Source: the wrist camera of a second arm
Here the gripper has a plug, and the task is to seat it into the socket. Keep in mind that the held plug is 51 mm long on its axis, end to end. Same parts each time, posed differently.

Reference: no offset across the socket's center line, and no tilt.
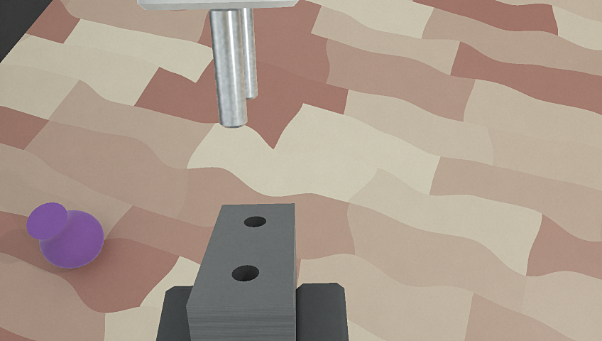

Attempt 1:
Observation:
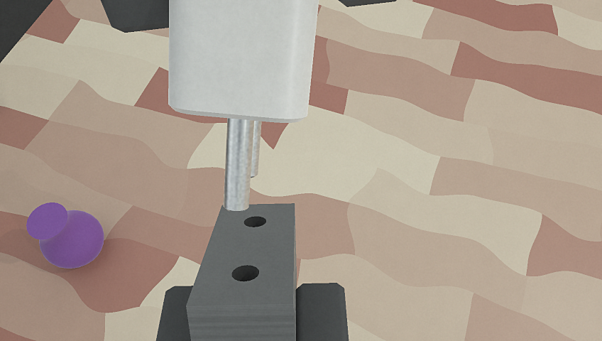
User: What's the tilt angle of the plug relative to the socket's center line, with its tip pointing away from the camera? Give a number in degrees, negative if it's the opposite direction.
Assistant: -4
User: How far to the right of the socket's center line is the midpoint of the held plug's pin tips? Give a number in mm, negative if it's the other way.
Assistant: -0.8
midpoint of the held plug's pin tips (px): [242, 190]
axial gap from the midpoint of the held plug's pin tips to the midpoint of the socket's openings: 10.9 mm

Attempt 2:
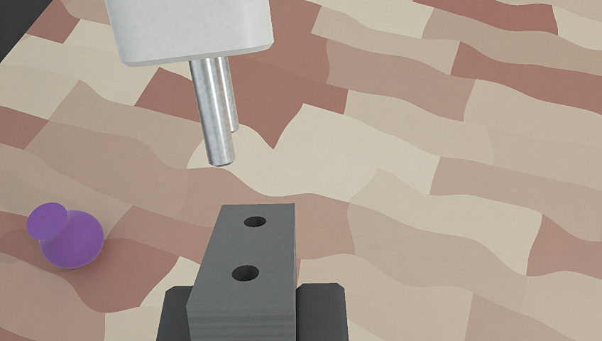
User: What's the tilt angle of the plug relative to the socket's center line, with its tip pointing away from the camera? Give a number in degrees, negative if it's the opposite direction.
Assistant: -2
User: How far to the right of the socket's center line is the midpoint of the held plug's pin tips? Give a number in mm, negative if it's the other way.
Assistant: -3.1
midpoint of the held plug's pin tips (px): [226, 145]
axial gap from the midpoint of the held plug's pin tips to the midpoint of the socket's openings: 20.8 mm
